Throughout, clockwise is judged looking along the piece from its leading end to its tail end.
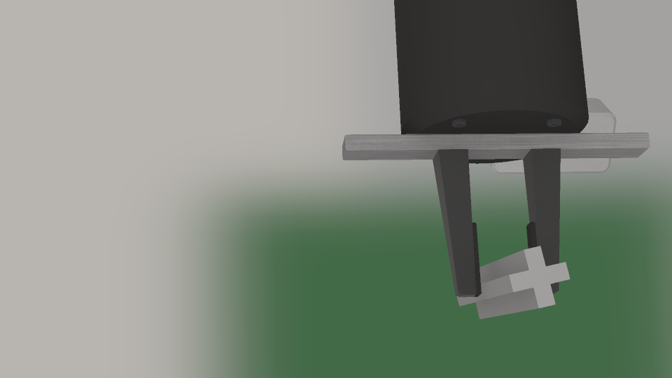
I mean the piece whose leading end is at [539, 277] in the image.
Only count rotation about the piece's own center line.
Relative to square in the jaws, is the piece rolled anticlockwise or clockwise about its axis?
anticlockwise

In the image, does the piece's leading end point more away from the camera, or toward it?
toward
